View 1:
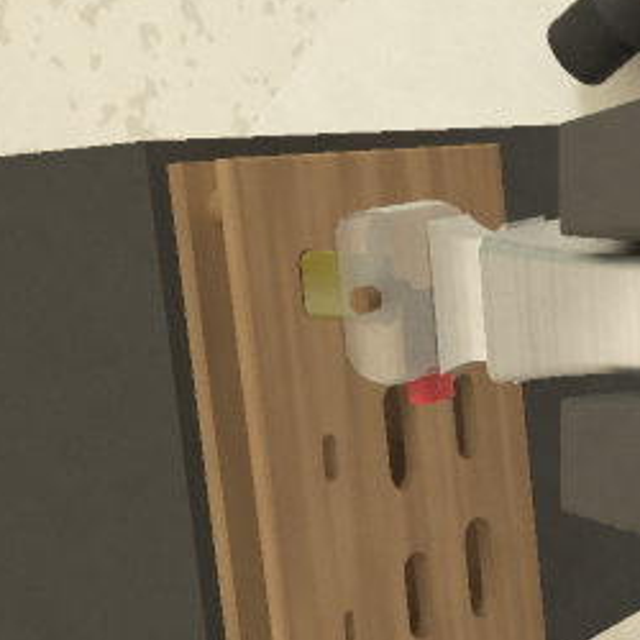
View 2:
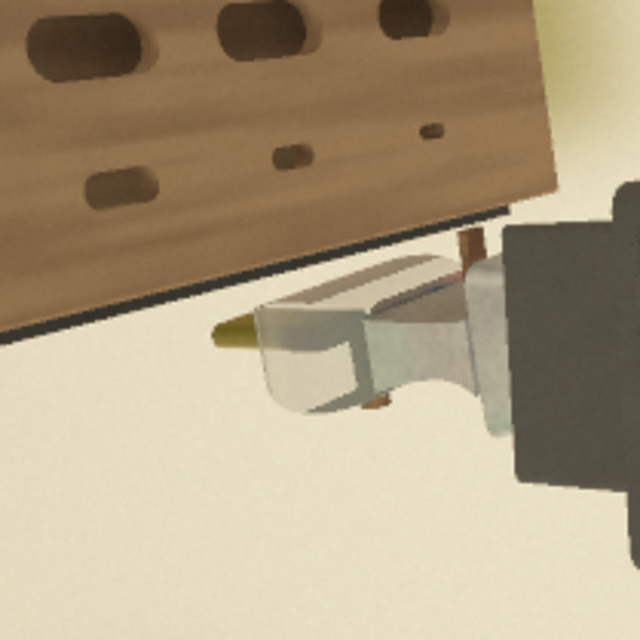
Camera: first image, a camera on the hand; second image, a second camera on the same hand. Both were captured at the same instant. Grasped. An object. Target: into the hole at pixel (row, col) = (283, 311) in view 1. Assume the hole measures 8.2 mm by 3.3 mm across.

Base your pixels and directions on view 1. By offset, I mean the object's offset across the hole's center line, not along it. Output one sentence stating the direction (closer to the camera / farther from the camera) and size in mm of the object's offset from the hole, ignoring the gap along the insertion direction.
The object is 12.6 mm closer to the camera.
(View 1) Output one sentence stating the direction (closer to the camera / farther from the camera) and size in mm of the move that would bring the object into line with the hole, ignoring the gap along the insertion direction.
Move it 12.6 mm farther from the camera.
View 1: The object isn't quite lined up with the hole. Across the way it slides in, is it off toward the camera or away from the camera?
toward
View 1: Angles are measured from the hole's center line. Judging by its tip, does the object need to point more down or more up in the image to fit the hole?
down
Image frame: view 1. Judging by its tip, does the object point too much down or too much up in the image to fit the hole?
up
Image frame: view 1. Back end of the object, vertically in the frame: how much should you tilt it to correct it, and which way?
4°, up
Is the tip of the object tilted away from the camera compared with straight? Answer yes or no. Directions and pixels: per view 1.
yes
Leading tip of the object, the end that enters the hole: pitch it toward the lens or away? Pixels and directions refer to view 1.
Toward the lens
